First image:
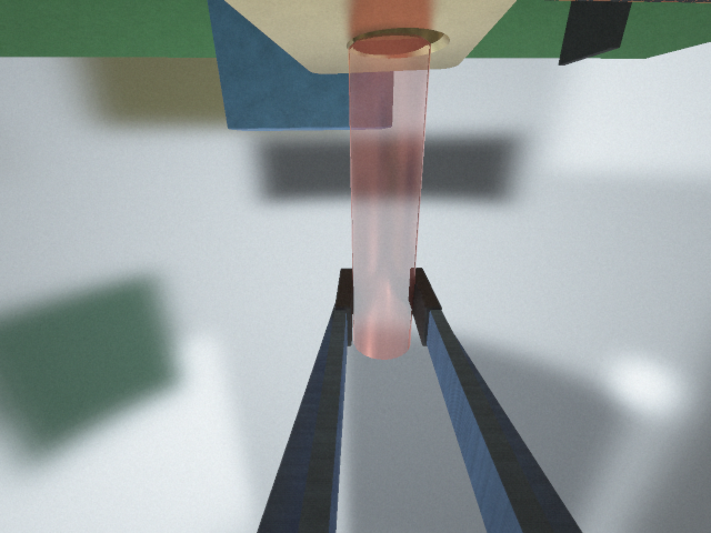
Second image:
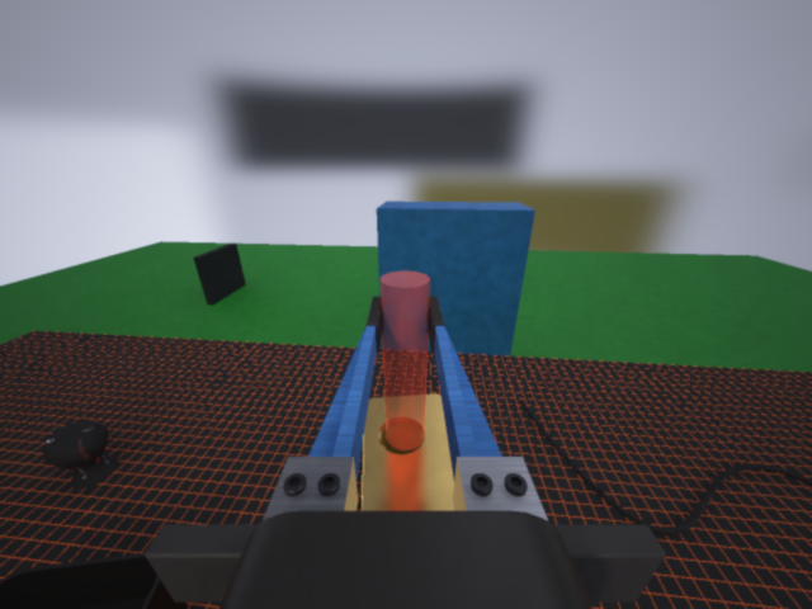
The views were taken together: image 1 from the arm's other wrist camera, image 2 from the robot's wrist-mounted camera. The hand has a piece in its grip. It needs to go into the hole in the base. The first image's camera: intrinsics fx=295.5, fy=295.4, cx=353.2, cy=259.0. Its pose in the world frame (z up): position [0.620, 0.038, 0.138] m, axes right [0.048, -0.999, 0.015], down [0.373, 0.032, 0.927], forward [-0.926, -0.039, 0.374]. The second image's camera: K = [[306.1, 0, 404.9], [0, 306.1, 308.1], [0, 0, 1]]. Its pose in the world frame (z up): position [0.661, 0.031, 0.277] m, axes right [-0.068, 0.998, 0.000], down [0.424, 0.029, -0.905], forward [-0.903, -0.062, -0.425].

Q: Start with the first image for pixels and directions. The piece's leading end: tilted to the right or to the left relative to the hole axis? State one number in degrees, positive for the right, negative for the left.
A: 0
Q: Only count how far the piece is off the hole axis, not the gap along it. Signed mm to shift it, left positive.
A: -2 mm
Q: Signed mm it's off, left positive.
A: 2 mm
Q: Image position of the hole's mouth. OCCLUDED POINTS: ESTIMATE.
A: (396, 45)
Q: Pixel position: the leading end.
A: (389, 45)
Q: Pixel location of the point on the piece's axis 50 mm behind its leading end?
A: (385, 203)
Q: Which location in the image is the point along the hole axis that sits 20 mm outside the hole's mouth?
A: (394, 115)
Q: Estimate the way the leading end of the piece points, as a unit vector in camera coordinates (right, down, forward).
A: [-0.01, -0.93, -0.37]
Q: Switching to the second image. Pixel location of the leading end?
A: (405, 435)
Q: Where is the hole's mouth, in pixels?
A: (401, 434)
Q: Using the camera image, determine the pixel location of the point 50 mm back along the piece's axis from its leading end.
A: (405, 376)
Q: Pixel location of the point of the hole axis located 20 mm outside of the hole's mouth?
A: (401, 412)
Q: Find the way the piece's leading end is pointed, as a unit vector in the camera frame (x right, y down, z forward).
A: [0.00, 0.91, 0.43]
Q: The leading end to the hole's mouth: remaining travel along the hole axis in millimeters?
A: 0 mm
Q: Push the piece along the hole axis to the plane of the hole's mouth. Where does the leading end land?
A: (405, 435)
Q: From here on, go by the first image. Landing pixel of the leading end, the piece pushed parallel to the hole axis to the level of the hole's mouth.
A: (389, 44)
